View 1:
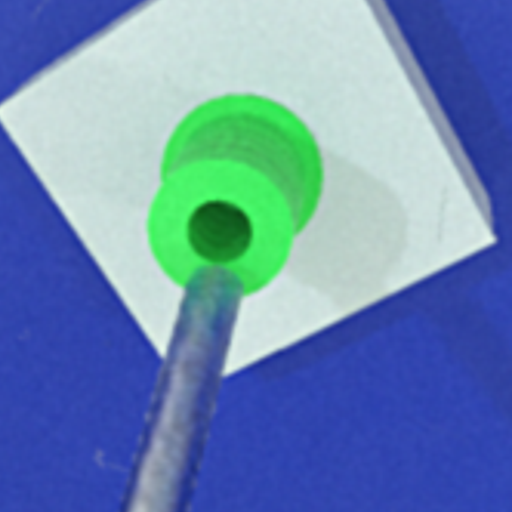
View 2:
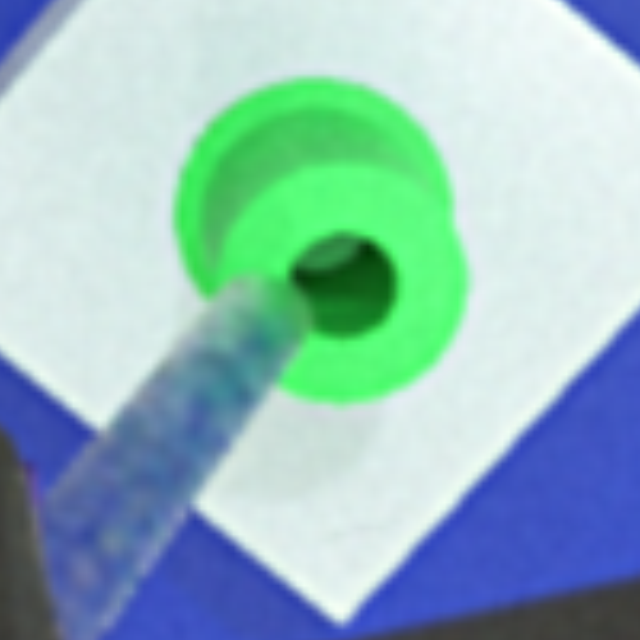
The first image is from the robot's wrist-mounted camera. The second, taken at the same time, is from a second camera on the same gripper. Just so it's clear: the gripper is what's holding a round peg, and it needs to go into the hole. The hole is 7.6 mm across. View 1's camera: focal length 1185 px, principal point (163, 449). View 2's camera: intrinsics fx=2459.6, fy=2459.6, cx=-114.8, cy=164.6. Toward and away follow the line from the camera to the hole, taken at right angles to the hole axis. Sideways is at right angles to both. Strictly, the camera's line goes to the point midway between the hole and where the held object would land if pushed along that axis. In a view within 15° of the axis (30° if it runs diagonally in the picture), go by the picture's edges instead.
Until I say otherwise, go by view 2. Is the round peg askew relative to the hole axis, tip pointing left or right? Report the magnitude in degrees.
right, 19°
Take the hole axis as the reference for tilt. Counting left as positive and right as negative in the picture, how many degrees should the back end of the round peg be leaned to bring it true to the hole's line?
-19°
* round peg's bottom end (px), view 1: (215, 287)
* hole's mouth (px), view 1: (219, 232)
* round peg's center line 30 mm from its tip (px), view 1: (159, 491)
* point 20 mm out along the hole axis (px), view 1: (190, 304)
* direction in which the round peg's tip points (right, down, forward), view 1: [0.21, -0.76, 0.62]
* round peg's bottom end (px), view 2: (261, 319)
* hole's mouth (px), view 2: (343, 286)
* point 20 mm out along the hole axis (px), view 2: (382, 378)
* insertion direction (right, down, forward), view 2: [0.07, -0.22, 0.97]
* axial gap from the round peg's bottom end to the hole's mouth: 2.2 mm
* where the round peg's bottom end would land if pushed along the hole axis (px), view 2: (258, 309)
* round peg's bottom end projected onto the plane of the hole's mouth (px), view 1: (217, 279)
